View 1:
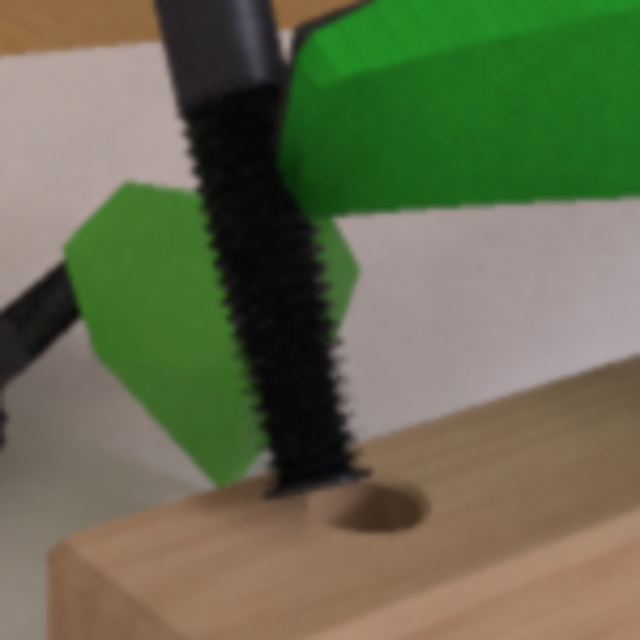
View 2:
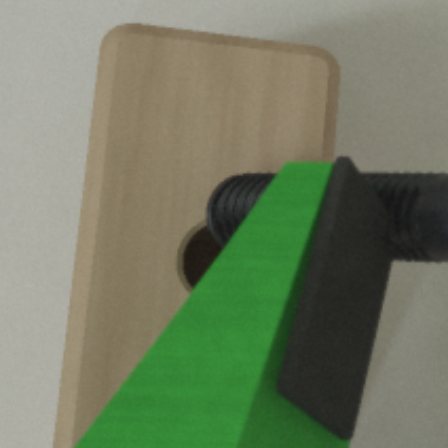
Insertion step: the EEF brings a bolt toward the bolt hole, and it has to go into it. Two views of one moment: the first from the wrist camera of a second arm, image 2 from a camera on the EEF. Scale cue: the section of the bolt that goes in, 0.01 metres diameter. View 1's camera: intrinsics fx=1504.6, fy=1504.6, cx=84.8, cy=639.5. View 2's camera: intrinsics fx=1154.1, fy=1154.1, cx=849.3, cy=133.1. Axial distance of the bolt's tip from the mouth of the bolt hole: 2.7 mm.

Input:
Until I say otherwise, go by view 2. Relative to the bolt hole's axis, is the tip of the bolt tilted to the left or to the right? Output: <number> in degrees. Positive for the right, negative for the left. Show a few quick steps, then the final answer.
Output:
Tip at (241, 213)
30 mm back along its center line: (425, 217)
If it were straight, that would be at (277, 187)
The difference has a component of 157.7 px to the right
At about 10.21 px/mm, that's 157.7 / 10.21 = 15.4 mm
Its tail end leans asin(15.4 / 30) = 31° that way, so its tip points to the left
Answer: -31

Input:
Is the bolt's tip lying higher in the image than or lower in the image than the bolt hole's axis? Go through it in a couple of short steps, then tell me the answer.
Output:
Tip at (241, 213), bolt hole at (231, 260)
Gap along the axis ≈ 2.7 mm
Pushed straight in, it lands at (238, 215)
Its miss has a component of 45.3 px toward the top of the picture
Scale that way ≈ 8.21 px/mm
Offset = 45.3 / 8.21 = 5.5 mm
Answer: Higher

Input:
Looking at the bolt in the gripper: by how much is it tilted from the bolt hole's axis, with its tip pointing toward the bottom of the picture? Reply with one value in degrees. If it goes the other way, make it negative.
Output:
-3

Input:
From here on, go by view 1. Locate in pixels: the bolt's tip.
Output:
(318, 488)

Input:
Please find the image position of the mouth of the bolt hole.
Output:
(365, 501)

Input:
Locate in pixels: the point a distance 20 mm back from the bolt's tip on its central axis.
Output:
(268, 259)

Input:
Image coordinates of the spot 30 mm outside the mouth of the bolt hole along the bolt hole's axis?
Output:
(409, 162)

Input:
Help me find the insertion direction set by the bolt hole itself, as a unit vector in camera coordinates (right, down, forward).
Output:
[-0.01, 0.83, 0.56]

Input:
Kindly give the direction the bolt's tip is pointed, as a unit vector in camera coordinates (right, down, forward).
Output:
[0.23, 0.97, 0.09]

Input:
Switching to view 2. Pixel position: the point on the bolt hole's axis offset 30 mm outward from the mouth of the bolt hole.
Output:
(264, 244)

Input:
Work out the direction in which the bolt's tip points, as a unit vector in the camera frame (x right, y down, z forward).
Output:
[-0.90, 0.02, 0.43]

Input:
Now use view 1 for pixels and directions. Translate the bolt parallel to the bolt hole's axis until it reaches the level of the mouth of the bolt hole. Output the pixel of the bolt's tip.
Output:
(315, 515)

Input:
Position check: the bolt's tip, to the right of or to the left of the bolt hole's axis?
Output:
Left

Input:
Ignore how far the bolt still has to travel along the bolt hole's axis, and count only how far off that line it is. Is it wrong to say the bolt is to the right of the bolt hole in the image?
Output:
Yes
